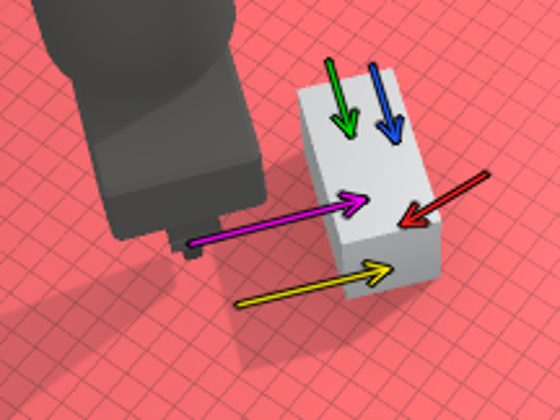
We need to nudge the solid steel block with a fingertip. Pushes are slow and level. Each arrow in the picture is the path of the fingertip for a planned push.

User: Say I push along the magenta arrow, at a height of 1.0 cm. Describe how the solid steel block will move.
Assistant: It slides along with almost no turn.
